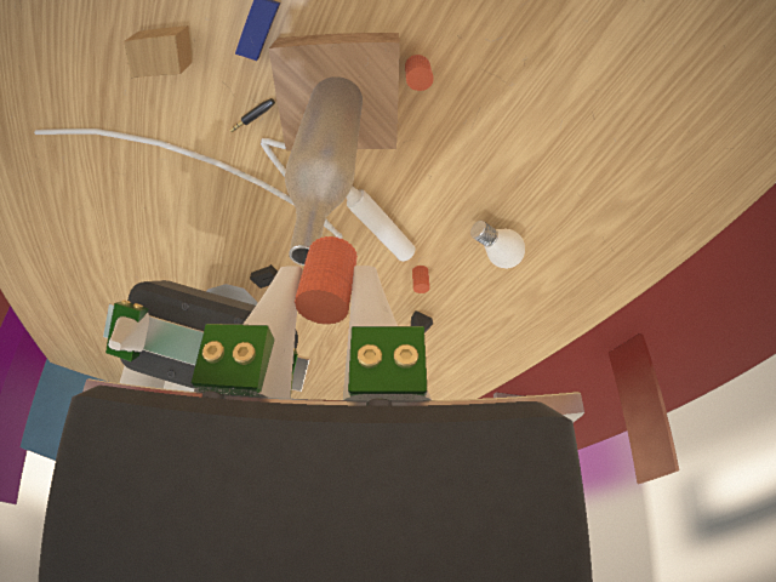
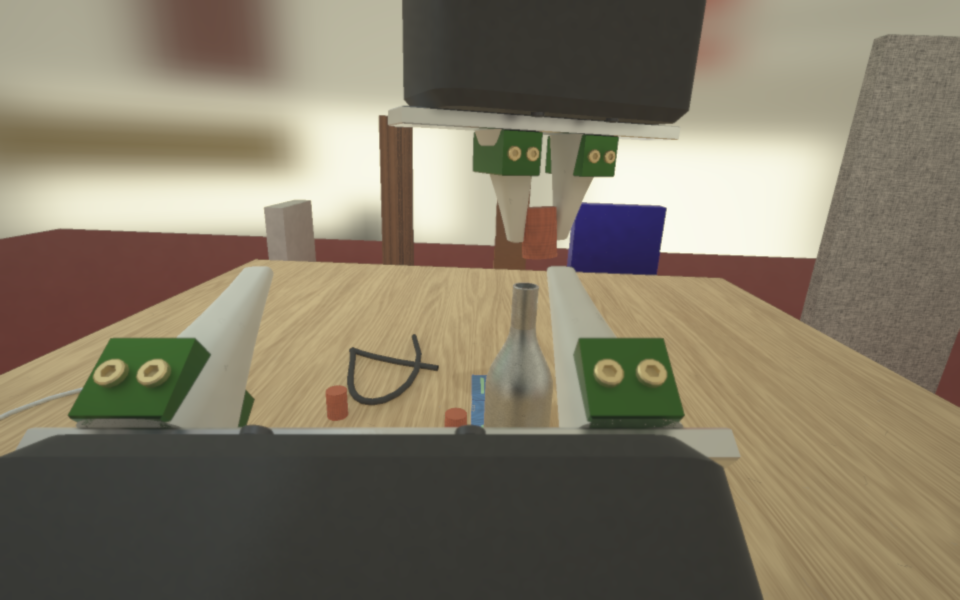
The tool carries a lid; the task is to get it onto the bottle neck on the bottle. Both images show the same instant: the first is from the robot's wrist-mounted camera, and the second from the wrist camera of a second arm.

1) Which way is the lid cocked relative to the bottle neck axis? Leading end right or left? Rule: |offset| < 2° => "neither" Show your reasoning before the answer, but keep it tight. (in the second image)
Leading end at (539, 256)
20 mm back along its center line: (538, 212)
If it were straight, that would be at (543, 212)
The difference has a component of 4.4 px left
At about 2.25 px/mm, that's 4.4 / 2.25 = 2.0 mm
Its tail end leans asin(2.0 / 20) = 6° that way, so its leading end points right
Final answer: Right

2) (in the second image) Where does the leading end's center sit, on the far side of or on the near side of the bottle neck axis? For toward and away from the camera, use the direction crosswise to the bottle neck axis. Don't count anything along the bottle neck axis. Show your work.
The second image: leading end at (539, 256), bottle neck at (525, 285)
The first image: leading end at (333, 254), bottle neck at (303, 256)
Let g be the gap along the axis, d the offset away from the second image's camera, and s the offset to the right in the second image
s ≈ 5.1 mm
In the second image it looks 13.8 mm out along the axis: 0.96 g + 0.27 d = 13.8
In the first image it looks -2.2 mm out along the axis: 0.77 g - 0.62 d + 0.16 s = -2.2
Solving: g = 9.6 mm, d = 16.8 mm
Final answer: Far side

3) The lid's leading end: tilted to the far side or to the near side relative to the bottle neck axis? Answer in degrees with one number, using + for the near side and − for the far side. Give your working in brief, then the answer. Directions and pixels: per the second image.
If it were straight, the lid would be seen about 78° from end-on
It's seen about 81° from end-on
Its tail end leans 81 - 78 = 3° to the far side, so its leading end points to the near side
Final answer: 3
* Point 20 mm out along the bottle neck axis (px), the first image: (296, 301)
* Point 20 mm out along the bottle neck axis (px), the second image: (529, 239)
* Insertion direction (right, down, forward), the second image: [-0.04, 0.95, 0.30]
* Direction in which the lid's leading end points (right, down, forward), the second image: [0.06, 0.97, 0.24]
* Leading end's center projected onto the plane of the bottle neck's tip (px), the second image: (538, 276)
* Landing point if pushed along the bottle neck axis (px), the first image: (335, 233)
